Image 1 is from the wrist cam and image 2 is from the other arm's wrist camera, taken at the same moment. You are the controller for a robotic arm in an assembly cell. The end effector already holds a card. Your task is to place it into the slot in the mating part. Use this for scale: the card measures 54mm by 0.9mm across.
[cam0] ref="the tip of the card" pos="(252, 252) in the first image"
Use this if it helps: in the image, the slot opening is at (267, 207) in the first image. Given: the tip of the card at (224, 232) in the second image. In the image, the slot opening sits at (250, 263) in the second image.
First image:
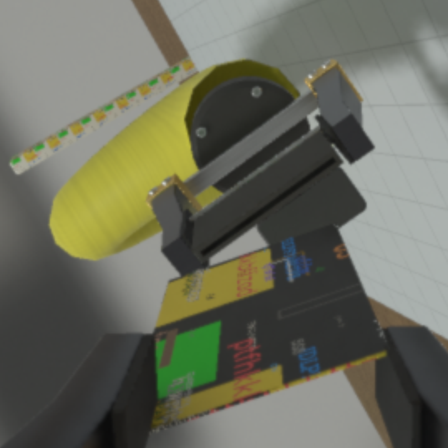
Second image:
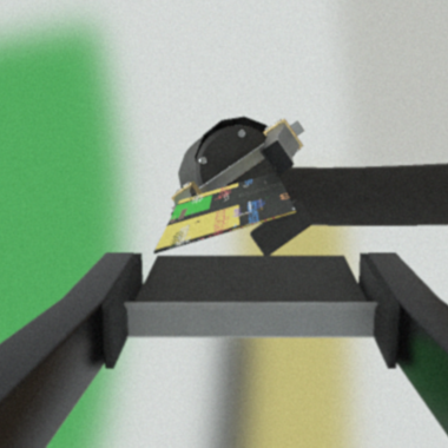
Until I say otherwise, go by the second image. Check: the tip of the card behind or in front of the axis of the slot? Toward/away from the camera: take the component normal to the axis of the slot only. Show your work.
Tip at (224, 232), slot at (250, 263)
Gap along the axis ≈ 23.9 mm
Pushed straight in, it lands at (220, 256)
Its miss has a component of 4.9 px toward the viewer
Scale that way ≈ 2.98 px/mm
Offset = 4.9 / 2.98 = 1.6 mm
=> in front

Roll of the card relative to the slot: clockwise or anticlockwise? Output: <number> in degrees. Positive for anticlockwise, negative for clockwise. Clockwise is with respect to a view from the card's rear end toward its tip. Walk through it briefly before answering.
Across its tip, its midline runs from (157, 252) to (292, 212)
Matched to the slot, that would run from (153, 233) to (294, 231)
So it's rolled about 16° clockwise
=> -16

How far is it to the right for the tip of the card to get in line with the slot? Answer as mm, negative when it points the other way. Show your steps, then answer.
Tip at (224, 232), slot at (250, 263)
Gap along the axis ≈ 23.9 mm
Pushed straight in, it lands at (220, 256)
Its miss has a component of 30.6 px to the left
Scale that way ≈ 3.14 px/mm
Offset = 30.6 / 3.14 = 9.7 mm
=> 9.7

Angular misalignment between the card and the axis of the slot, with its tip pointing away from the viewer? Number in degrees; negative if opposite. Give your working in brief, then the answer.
Tip at (224, 232)
50 mm back along its center line: (227, 202)
If it were straight, that would be at (230, 197)
The difference has a component of 4.4 px away from the viewer
At about 2.11 px/mm, that's 4.4 / 2.11 = 2.1 mm
Its rear end leans asin(2.1 / 50) = 2° that way, so its tip points toward the viewer
=> -2

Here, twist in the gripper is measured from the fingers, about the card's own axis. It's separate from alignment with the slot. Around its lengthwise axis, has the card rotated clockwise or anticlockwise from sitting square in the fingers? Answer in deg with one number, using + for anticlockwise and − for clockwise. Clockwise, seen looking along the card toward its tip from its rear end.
18
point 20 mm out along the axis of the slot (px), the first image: (272, 224)
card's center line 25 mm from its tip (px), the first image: (252, 281)
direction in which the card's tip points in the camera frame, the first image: [-0.03, -0.24, 0.97]
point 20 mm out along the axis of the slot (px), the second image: (250, 242)
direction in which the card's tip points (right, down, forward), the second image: [0.03, 0.14, -0.99]
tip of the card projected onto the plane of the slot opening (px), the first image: (248, 229)

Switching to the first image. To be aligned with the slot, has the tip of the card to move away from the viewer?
no
